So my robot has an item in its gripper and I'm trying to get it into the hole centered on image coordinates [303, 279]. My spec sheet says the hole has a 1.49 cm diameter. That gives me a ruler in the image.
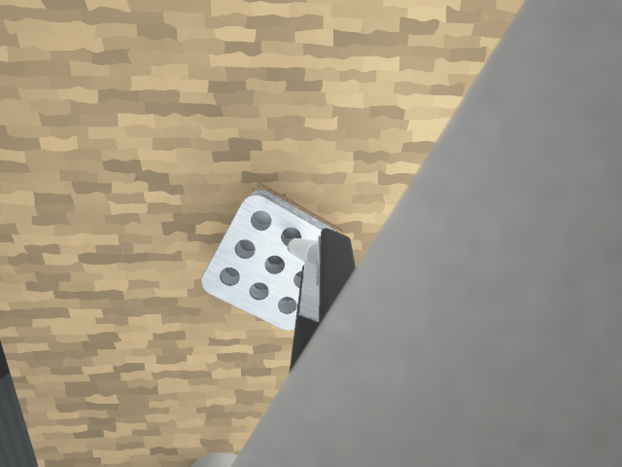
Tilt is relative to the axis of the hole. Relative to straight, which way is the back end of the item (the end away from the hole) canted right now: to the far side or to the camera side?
Camera side
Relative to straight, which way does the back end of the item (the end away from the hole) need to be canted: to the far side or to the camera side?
Far side
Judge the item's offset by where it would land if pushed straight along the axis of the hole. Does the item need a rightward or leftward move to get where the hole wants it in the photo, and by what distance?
Rightward, 5.2 mm
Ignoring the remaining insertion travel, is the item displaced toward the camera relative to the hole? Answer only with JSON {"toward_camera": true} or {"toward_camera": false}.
{"toward_camera": true}
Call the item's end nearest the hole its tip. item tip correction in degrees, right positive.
7
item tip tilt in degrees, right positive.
-7
